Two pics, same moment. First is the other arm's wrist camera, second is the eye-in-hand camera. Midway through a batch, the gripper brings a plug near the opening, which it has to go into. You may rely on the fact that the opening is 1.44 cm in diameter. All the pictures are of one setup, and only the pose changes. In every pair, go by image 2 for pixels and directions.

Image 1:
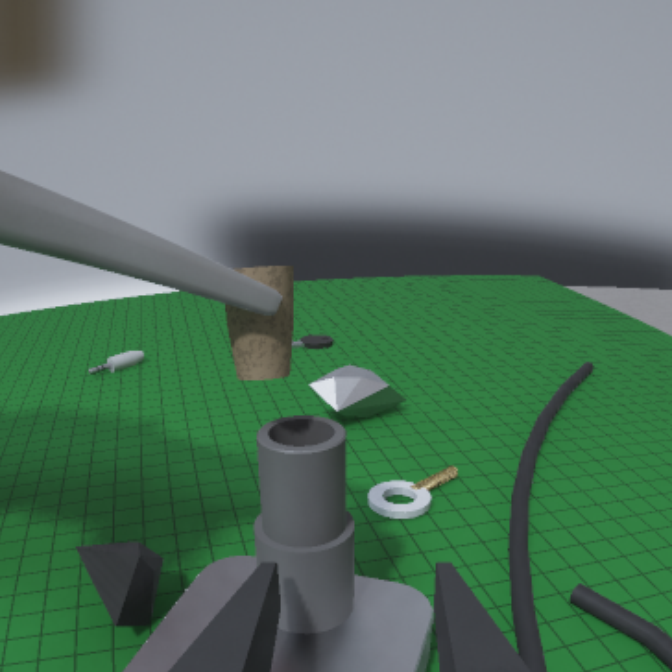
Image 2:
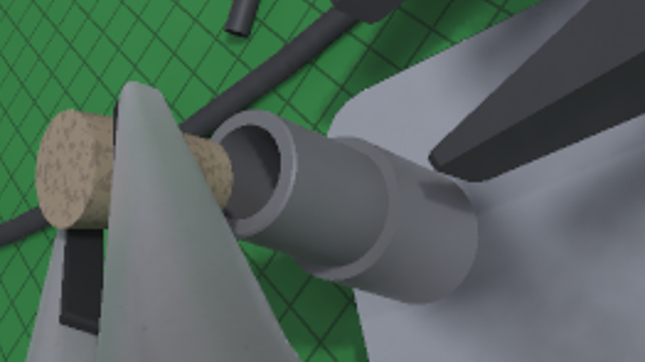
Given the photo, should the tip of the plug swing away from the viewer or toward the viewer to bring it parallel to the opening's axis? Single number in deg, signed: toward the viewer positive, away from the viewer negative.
-5.0
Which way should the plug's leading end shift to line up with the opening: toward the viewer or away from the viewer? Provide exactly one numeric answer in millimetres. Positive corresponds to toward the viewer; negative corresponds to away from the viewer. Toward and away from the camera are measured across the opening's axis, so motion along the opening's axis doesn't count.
-7.0
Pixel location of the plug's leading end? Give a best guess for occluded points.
(206, 180)

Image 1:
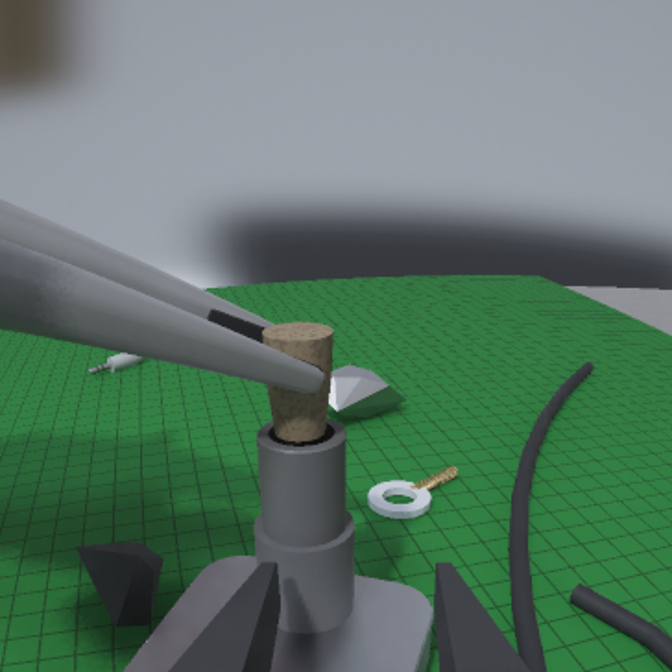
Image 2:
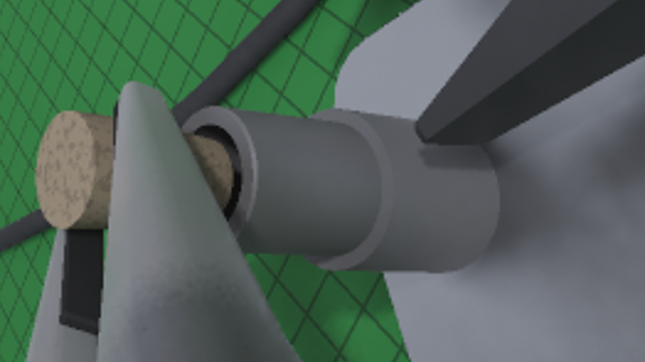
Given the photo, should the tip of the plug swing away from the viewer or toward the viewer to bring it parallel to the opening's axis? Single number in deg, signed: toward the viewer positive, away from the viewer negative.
-0.2
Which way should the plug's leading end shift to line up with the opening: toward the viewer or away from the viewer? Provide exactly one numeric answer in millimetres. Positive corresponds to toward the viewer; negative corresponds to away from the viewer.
-0.2
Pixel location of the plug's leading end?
(206, 179)
